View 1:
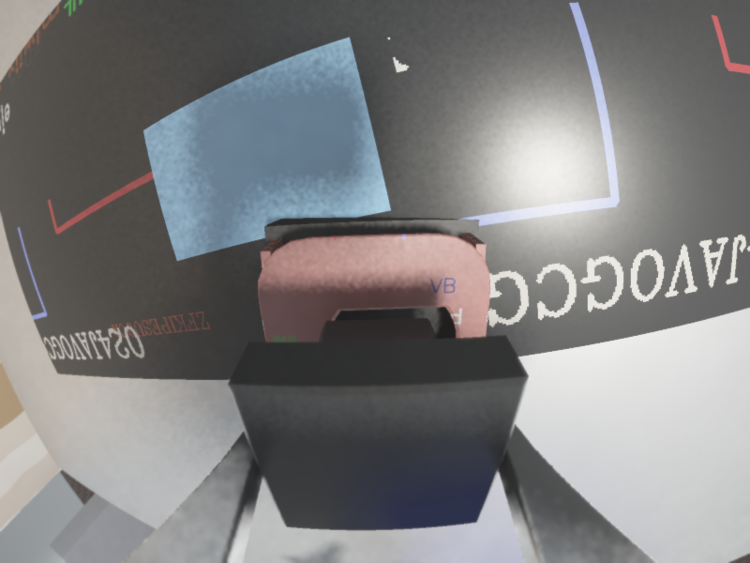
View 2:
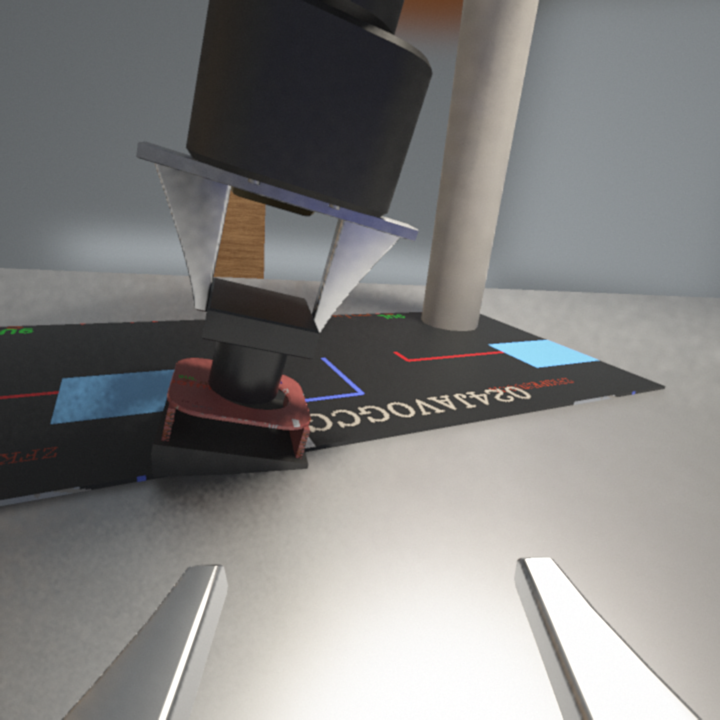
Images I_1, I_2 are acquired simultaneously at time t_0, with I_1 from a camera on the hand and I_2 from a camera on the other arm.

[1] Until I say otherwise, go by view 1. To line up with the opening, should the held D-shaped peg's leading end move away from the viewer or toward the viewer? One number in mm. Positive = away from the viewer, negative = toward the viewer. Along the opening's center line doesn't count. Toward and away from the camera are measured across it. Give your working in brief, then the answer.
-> View 1: leading end at (377, 348), opening at (393, 346)
View 2: leading end at (243, 386), opening at (252, 391)
Let g be the gap along the axis, d the offset away from view 1's camera, and s the offset to the right in view 1
s ≈ -5.0 mm
In view 1 it looks -0.1 mm out along the axis: 0.5 g + 0.86 d + 0.04 s = -0.1
In view 2 it looks 1.4 mm out along the axis: 0.92 g - 0.38 d + 0.09 s = 1.4
Solving: g = 1.7 mm, d = -0.8 mm
=> 0.8
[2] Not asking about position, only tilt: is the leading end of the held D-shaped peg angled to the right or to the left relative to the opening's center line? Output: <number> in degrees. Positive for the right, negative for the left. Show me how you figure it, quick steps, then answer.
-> Leading end at (377, 348)
30 mm back along its center line: (379, 420)
If it were straight, that would be at (381, 413)
The difference has a component of 3.3 px to the left
At about 4.31 px/mm, that's 3.3 / 4.31 = 0.8 mm
Its rear end leans asin(0.8 / 30) = 2° that way, so its leading end points to the right
=> 2
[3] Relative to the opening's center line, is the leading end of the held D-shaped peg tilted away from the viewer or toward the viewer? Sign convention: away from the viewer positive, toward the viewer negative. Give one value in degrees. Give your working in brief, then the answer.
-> If it were straight, the held D-shaped peg would be seen about 30° from end-on
It's seen about 35° from end-on
Its rear end leans 35 - 30 = 5° away from the viewer, so its leading end points toward the viewer
=> -5
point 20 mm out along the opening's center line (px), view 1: (399, 384)
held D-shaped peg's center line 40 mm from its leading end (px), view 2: (260, 315)
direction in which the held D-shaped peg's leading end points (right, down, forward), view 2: [-0.30, 0.89, 0.35]
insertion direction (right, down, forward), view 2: [-0.30, 0.91, 0.27]
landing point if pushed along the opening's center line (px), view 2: (242, 388)
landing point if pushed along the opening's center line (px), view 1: (377, 345)
